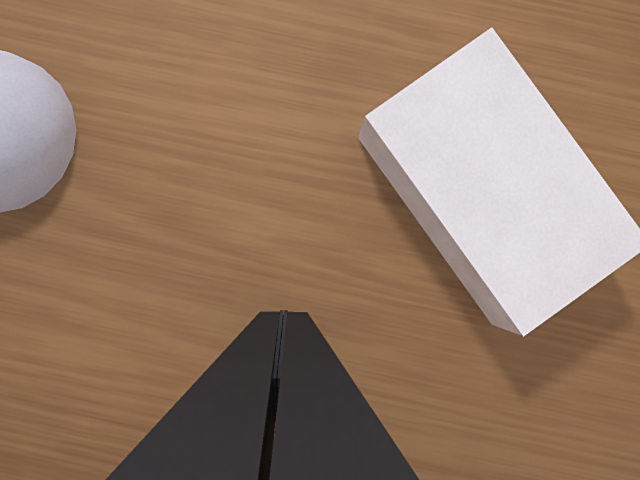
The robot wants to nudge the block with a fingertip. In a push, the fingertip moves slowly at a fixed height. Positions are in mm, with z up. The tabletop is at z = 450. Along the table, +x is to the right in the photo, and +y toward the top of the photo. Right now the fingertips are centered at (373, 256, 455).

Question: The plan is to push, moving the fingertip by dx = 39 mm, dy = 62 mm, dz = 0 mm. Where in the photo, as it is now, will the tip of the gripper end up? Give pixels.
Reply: (413, 125)

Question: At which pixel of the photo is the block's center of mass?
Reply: (491, 186)

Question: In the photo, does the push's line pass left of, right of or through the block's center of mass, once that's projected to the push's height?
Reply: Left of it

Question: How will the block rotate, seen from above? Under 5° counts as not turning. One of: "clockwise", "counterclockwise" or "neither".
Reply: clockwise
